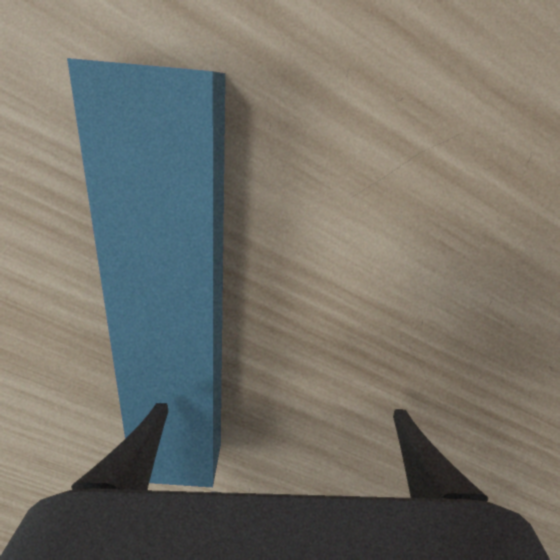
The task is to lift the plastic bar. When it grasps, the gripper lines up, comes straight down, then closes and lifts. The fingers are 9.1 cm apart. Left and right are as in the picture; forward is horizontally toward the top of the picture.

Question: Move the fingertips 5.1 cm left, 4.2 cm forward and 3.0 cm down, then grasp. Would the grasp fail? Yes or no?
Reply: No

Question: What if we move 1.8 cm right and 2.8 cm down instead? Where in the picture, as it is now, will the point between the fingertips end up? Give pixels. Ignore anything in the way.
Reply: (320, 365)

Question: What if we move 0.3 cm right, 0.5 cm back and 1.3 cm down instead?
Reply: (288, 395)

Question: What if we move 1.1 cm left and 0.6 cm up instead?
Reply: (251, 421)

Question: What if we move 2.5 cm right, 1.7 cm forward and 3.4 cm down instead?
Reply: (336, 328)

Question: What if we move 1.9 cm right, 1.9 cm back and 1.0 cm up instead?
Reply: (326, 464)

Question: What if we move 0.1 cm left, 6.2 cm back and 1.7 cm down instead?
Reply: (278, 473)
